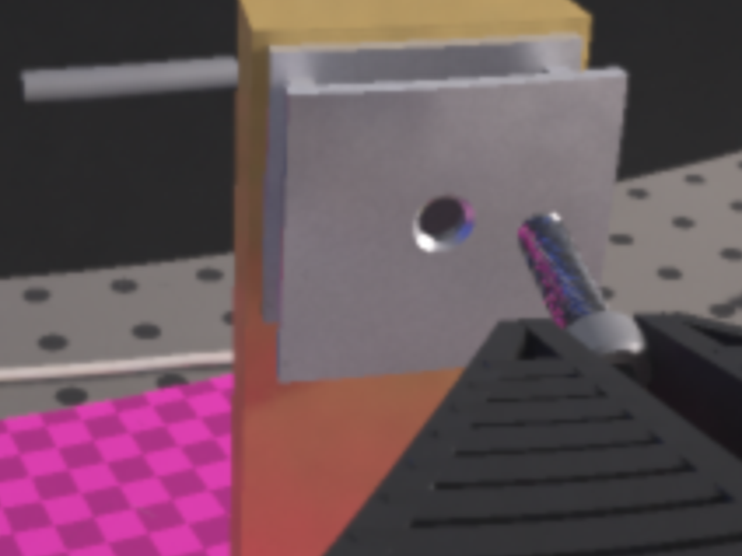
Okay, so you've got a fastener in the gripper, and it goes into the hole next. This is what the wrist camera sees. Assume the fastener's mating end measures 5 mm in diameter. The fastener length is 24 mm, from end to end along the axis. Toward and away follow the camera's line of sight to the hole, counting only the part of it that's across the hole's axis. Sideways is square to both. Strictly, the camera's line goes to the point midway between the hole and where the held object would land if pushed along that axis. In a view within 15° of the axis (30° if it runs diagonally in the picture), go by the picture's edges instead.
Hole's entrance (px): (444, 222)
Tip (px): (540, 232)
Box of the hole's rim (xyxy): [420, 201, 468, 244]
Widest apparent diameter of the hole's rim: 50 px
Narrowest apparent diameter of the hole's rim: 41 px
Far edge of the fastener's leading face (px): (550, 248)
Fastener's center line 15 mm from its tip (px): (581, 317)
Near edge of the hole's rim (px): (432, 205)
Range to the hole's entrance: 13.9 cm
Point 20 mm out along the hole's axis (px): (497, 311)
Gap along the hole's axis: 18.8 mm
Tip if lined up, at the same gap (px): (493, 305)
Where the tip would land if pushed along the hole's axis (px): (484, 157)
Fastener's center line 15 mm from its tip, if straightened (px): (597, 307)
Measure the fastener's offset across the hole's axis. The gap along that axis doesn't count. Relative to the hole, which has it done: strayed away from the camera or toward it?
toward
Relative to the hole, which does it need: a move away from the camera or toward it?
away
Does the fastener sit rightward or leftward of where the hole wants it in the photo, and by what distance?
Rightward, 7.9 mm
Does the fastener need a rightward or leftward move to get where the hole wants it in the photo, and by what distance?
Leftward, 7.9 mm
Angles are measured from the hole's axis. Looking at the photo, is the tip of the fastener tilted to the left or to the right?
To the right.
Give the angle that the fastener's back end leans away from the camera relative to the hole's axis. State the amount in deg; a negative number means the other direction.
+0.3
